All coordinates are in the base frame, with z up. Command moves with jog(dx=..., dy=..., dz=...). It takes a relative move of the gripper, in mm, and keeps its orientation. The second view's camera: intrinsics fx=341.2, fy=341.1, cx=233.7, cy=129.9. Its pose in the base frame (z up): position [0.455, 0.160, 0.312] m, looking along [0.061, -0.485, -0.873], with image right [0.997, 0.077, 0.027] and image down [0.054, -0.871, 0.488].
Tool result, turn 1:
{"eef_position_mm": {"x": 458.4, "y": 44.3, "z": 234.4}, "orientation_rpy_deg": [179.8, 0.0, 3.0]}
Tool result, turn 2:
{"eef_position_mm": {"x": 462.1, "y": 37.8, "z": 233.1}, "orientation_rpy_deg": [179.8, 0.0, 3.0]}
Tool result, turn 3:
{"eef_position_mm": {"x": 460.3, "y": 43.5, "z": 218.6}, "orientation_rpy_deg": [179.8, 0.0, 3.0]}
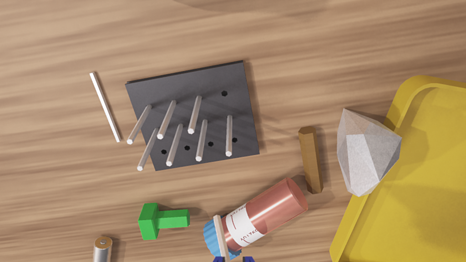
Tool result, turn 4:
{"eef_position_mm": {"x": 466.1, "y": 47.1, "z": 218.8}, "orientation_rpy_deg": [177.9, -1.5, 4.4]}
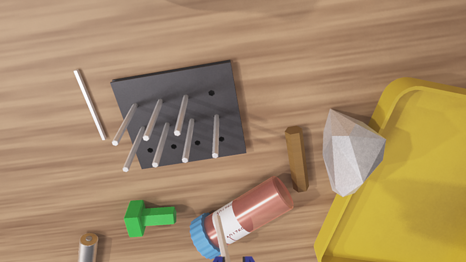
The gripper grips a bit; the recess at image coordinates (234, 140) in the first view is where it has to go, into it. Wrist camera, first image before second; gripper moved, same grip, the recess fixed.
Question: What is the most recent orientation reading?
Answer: [177.9, -1.5, 4.4]
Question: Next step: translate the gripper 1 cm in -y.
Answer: jog(dx=0.0, dy=-10.0, dz=0.0)
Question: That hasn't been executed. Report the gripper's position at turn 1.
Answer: {"x": 458.4, "y": 44.3, "z": 234.4}
